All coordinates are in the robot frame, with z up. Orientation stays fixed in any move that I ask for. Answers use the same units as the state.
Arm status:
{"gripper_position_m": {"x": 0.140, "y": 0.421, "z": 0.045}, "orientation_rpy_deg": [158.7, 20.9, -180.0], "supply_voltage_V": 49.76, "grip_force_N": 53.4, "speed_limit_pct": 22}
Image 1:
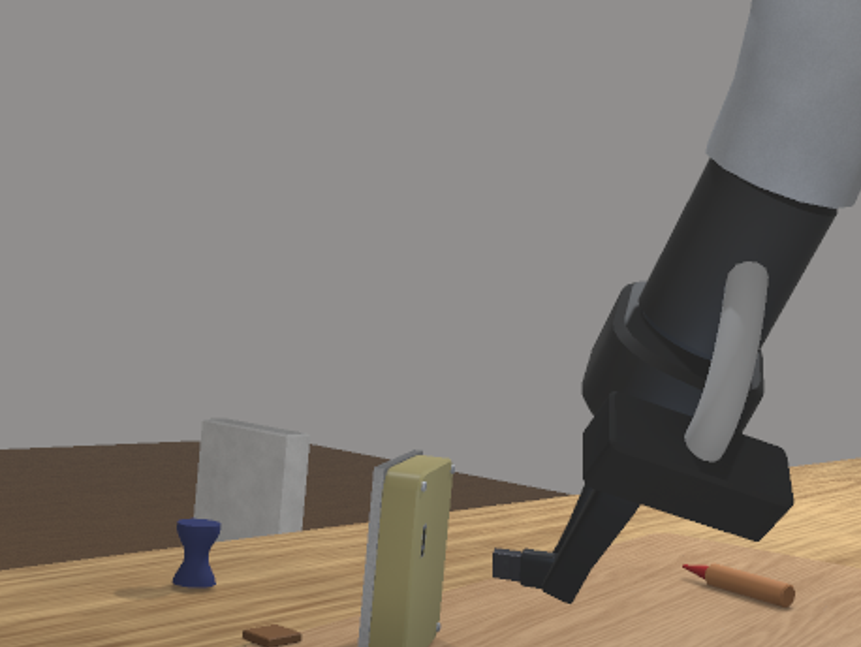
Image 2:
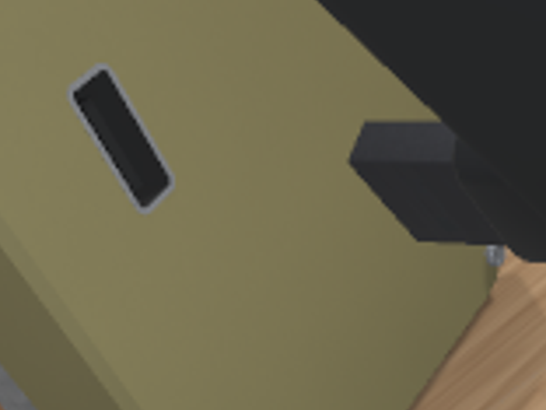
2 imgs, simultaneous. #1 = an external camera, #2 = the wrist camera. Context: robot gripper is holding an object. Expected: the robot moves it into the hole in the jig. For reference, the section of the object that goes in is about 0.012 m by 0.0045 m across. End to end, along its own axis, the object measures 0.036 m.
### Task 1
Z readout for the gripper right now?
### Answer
0.045 m
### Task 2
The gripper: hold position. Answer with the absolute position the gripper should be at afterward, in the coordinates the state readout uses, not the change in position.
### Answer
{"x": 0.140, "y": 0.421, "z": 0.045}
